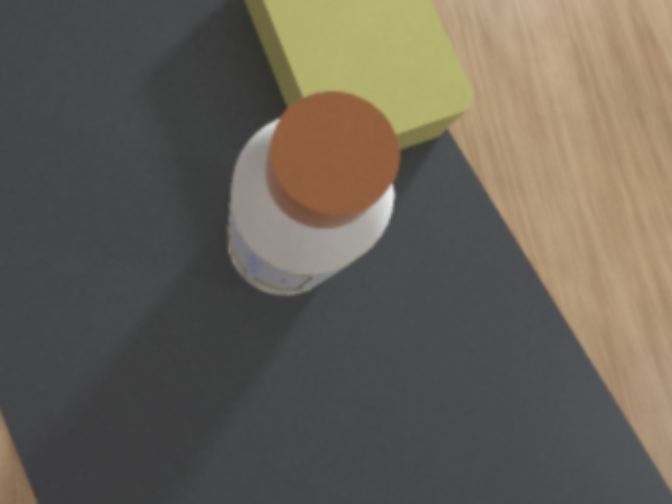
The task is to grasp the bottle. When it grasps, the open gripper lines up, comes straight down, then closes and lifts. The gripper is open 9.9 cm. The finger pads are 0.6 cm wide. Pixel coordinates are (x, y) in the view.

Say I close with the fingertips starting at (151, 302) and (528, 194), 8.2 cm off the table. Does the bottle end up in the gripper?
No.
